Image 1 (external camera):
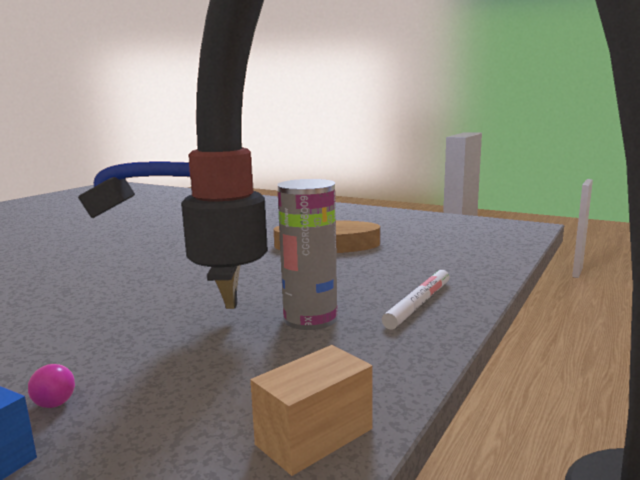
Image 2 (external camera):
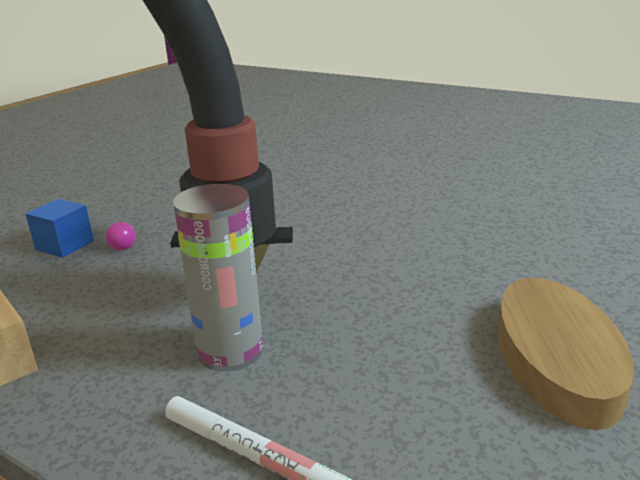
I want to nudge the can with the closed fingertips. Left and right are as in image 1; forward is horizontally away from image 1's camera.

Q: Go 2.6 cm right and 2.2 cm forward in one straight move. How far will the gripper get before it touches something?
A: About 1.6 cm
